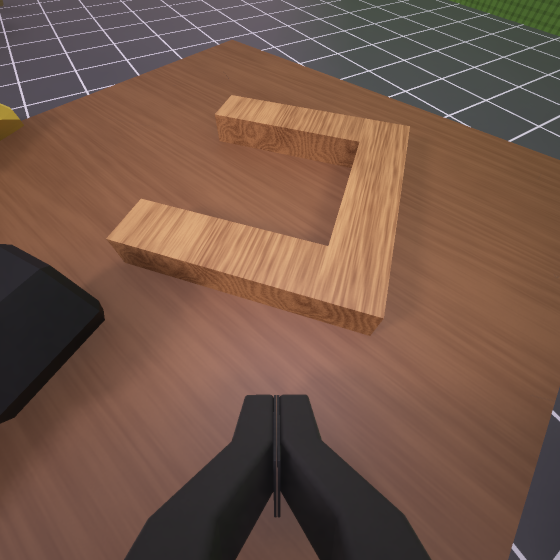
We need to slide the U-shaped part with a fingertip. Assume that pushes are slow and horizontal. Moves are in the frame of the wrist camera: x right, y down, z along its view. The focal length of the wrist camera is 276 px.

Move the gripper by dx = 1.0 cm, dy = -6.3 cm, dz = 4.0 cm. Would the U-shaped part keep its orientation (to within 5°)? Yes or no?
Yes

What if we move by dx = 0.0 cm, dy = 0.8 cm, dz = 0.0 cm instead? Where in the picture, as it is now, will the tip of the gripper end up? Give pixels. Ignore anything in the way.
(276, 445)

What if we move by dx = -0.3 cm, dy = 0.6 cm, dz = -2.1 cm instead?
(263, 488)

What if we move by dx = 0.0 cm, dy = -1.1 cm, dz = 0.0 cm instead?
(276, 386)

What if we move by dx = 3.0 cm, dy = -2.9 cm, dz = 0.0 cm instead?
(368, 331)

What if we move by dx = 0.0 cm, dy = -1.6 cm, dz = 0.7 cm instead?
(276, 366)
